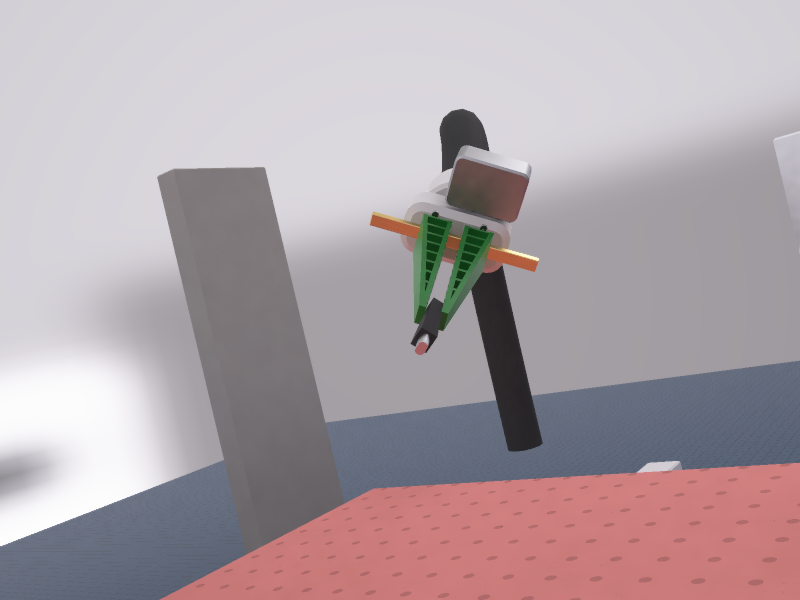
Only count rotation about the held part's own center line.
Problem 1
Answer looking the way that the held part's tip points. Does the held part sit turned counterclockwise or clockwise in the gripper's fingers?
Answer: counterclockwise

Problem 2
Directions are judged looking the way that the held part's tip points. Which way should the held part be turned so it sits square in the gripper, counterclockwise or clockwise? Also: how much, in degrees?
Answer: 16° clockwise

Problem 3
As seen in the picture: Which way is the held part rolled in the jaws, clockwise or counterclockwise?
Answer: clockwise

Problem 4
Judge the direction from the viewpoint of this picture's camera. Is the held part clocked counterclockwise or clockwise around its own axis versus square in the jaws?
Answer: clockwise
